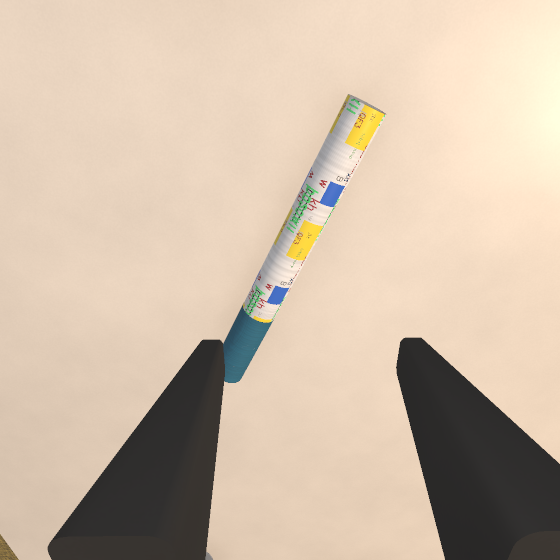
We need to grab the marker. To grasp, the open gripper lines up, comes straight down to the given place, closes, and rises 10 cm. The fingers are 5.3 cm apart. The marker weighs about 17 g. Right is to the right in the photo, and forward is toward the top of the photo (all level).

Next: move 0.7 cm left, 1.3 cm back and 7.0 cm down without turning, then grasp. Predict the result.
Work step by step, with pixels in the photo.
Open fingertips: (226, 277) and (343, 276)
Their height above the table: 0.6 cm
Way in: clear.
The fingers overlap it by 1.1 cm from their tips.
Width at the pads: 2.2 cm
Once gripped, the pads press on it head-on.
Weight: about 17 g
Center of mass: (285, 259), 1.2 cm horizontally from the middle of where it's gripped
The pads can hold that.
Answer: It's held firmly, and lifts cleanly.
